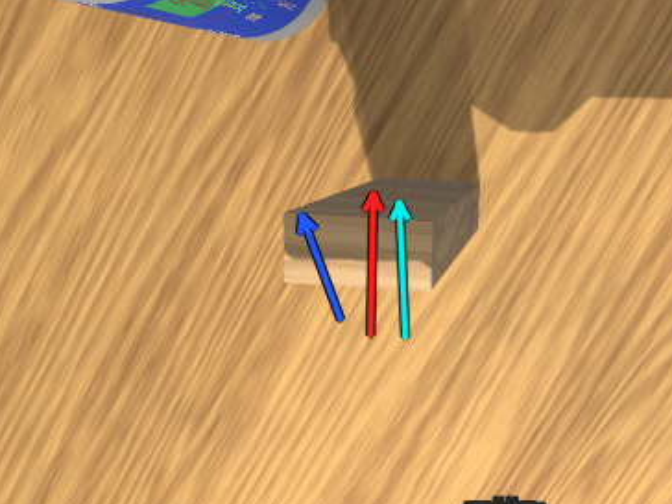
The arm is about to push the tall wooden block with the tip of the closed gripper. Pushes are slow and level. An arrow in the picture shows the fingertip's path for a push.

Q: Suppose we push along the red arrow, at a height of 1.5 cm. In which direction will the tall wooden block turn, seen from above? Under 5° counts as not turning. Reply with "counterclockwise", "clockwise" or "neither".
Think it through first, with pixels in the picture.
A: The push goes from (370, 334) to (373, 194).
In the picture, it goes mostly up.
The center of mass is at (402, 222). Projected to the push's height, it's at (423, 208).
The push's line passes left of the center of mass.
Pushing up, left of the center of mass, turns it clockwise.
Answer: clockwise
